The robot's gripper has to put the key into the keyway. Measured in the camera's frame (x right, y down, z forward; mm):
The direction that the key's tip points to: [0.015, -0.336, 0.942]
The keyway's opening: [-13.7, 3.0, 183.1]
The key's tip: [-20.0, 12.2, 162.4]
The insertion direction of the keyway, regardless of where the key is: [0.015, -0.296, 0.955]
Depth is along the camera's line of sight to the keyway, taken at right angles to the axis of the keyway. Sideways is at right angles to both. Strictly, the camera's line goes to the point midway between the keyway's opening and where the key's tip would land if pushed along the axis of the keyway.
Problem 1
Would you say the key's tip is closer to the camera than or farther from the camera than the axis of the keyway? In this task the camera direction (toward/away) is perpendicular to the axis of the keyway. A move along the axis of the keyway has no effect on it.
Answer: Farther
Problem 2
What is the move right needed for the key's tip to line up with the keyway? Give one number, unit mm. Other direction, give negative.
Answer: 4.9
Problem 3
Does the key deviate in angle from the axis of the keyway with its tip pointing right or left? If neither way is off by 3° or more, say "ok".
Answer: ok
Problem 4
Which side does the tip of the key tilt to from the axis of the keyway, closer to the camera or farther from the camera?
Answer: Closer
